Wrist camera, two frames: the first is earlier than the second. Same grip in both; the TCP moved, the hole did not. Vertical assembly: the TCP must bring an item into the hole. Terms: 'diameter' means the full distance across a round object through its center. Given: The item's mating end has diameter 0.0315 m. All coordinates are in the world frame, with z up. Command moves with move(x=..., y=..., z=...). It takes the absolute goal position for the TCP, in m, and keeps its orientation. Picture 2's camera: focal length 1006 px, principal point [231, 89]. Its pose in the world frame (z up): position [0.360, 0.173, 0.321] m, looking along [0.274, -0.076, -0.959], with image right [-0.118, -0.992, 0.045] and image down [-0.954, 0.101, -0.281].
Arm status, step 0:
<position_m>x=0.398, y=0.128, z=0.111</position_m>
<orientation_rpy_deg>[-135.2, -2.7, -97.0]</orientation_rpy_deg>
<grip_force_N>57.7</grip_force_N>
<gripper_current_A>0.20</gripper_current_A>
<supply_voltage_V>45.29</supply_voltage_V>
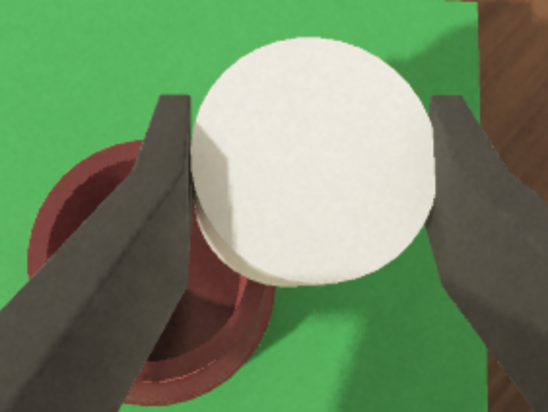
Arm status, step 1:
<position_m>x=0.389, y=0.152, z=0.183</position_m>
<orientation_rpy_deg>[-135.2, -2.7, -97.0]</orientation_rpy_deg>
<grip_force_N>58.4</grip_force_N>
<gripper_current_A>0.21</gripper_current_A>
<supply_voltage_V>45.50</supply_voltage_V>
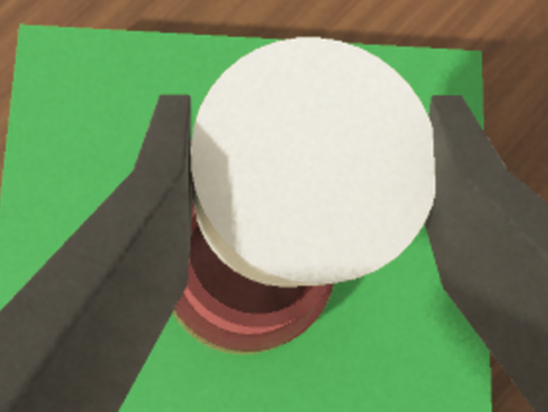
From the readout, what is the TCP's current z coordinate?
0.183

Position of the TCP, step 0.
x=0.398, y=0.128, z=0.111

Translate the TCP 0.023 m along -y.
move(x=0.389, y=0.129, z=0.183)
